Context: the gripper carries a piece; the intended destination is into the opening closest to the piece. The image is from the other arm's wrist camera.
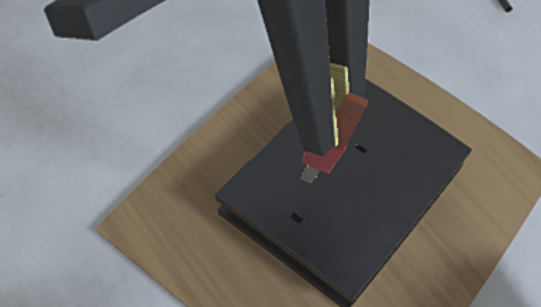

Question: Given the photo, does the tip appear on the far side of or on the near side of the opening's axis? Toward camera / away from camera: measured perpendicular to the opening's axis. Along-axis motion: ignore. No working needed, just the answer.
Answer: far side
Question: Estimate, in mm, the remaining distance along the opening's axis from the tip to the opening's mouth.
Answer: 26 mm
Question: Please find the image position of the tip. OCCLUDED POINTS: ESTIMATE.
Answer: [306, 179]
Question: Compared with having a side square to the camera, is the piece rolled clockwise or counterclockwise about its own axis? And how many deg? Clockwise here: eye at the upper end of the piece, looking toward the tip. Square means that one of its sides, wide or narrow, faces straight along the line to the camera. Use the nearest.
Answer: Can't tell exactly from this view: somewhere between 11.0° clockwise and 22.0° counterclockwise. I'd look again from closer, or from another side.
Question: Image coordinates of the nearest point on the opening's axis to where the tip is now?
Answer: [300, 183]
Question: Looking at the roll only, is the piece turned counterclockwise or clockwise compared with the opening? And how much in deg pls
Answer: Can't tell exactly from this view: probably between 9.0° counterclockwise and 43.0° counterclockwise. I'd look again from closer, or from another side.
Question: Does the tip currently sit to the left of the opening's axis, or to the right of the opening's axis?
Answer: right
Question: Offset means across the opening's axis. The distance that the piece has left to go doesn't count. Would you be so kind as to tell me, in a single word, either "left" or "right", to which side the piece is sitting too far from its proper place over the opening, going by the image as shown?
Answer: right
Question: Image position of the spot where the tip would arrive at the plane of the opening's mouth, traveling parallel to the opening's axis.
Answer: [302, 214]
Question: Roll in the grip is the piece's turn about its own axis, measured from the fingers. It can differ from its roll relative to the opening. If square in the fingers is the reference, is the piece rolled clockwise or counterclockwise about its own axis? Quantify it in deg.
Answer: Hard to tell from this view: probably between 16.0° counterclockwise and 50.0° counterclockwise. A closer look or another angle would help.
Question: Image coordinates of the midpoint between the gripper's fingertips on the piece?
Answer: [333, 135]
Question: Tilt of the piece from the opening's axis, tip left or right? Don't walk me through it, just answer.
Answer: left
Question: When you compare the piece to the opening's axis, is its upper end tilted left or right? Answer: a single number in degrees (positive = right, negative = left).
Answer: 11.2
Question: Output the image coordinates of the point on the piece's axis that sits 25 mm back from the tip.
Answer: [327, 146]
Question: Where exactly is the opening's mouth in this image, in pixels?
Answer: [296, 217]
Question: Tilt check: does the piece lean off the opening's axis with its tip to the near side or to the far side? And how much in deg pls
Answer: 6.5° to the far side
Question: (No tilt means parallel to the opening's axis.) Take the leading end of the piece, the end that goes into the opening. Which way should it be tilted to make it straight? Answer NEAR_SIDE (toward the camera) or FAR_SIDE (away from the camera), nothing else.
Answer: NEAR_SIDE
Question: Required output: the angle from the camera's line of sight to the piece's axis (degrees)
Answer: 27.6
